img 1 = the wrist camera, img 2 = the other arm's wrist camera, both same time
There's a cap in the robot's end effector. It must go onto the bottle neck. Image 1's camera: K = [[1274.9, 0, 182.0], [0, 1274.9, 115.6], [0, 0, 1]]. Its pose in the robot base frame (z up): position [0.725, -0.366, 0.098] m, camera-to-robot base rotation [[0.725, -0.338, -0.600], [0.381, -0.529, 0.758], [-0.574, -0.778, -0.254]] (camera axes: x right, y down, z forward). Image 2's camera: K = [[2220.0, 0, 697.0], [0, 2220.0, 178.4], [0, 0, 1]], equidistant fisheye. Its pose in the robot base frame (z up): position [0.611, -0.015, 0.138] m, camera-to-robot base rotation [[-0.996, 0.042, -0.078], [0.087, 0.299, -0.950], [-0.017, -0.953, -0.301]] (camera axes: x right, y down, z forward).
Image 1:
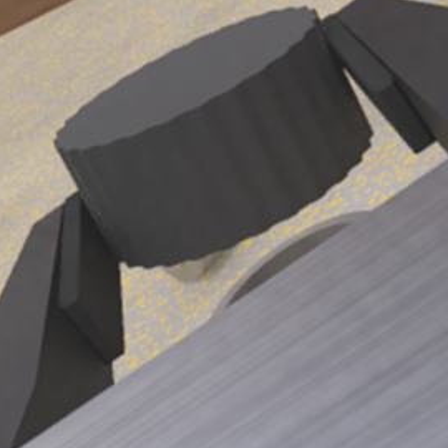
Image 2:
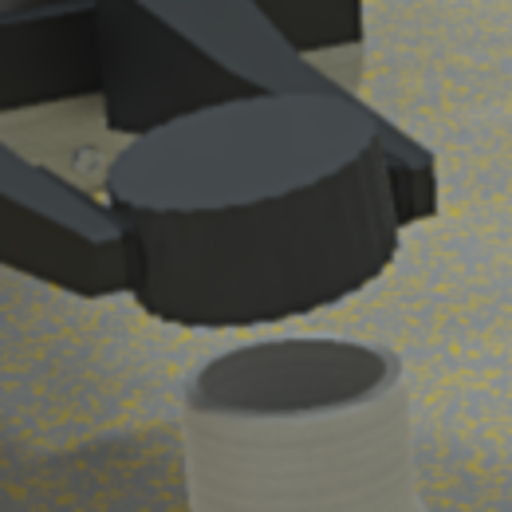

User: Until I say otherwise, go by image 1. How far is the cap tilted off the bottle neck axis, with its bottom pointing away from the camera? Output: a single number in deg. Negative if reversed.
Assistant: -1
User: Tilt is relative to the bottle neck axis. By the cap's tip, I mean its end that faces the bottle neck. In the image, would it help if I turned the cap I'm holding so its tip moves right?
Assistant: Yes
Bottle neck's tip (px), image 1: [296, 285]
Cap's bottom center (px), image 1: [241, 189]
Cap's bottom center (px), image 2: [265, 263]
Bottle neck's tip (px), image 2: [291, 373]
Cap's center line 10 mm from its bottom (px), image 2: [248, 186]
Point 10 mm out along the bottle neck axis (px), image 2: [284, 294]
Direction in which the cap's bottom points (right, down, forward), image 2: [0.12, 0.90, 0.41]
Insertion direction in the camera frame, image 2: [0.02, 0.95, 0.30]
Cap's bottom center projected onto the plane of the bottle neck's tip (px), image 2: [275, 373]
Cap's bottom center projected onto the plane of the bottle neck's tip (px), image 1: [309, 281]
